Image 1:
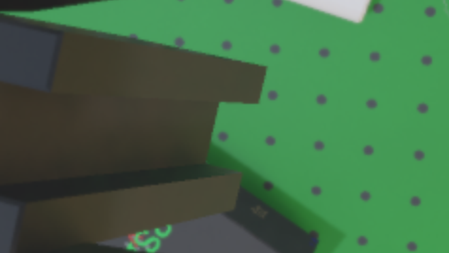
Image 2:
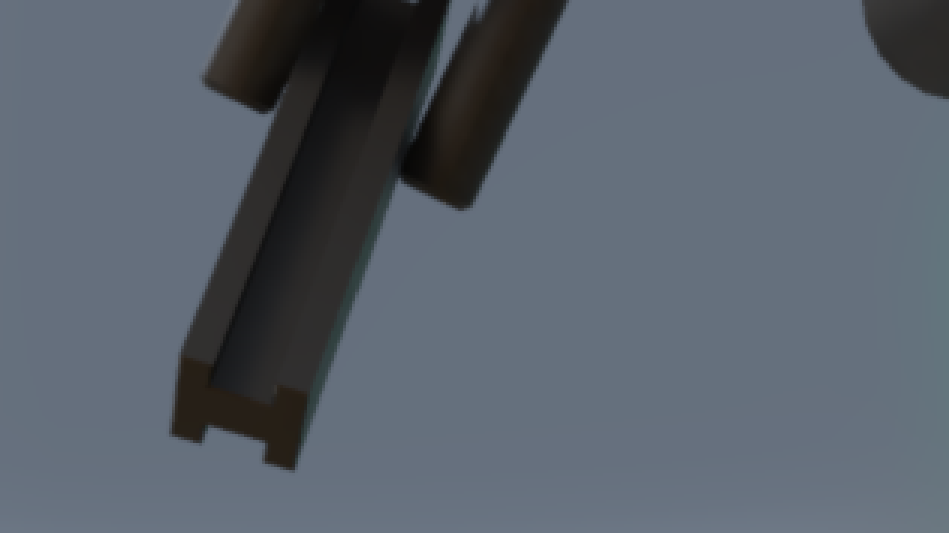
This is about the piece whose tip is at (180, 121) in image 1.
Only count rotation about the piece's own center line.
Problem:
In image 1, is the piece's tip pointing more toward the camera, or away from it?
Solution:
Away
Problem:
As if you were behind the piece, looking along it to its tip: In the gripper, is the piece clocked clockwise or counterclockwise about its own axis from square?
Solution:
Clockwise
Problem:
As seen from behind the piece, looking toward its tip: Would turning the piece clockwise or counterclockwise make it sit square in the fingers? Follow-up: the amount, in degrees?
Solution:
Counterclockwise, 13°
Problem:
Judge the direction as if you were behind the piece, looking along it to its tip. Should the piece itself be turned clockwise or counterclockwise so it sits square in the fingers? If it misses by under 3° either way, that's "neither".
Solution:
Counterclockwise
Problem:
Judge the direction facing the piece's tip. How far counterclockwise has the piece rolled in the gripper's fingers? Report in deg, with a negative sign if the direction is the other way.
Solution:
+13
